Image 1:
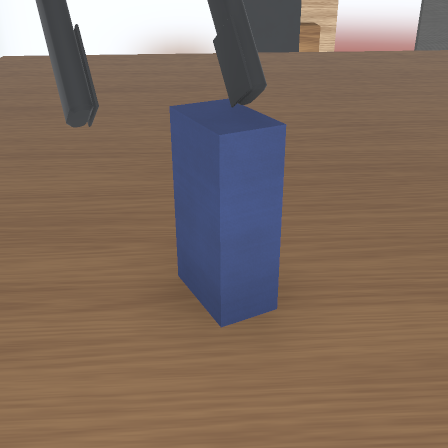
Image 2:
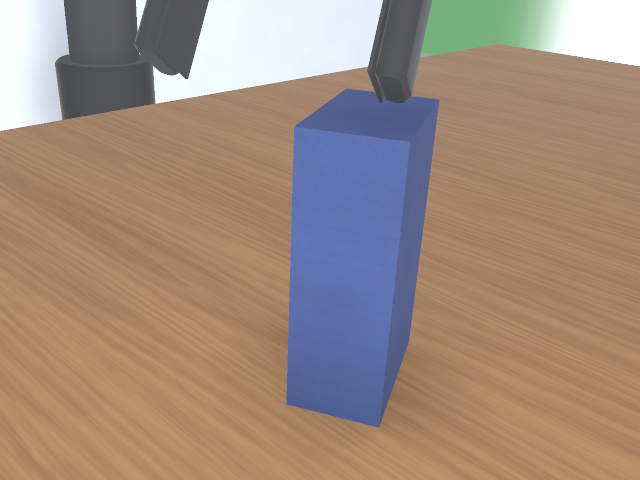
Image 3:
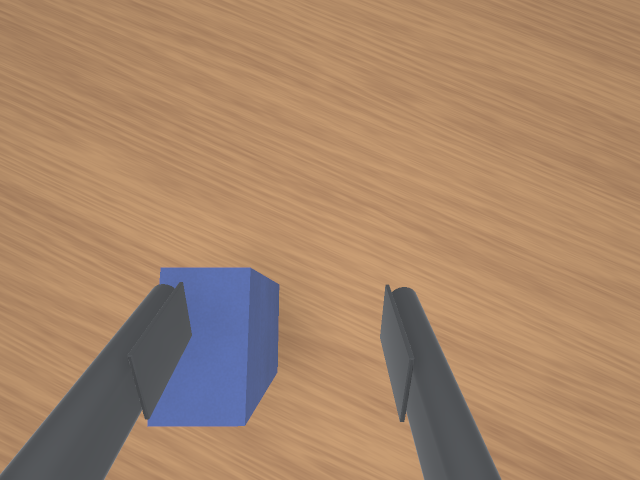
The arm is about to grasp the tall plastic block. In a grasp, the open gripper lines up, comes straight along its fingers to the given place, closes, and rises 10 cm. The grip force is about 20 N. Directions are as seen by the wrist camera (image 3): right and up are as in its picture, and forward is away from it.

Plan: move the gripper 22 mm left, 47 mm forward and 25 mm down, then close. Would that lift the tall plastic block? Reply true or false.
true

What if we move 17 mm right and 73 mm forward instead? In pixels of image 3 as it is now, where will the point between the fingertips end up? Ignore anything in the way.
(332, 282)

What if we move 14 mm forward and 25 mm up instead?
(289, 231)

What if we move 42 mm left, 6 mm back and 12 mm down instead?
(140, 354)
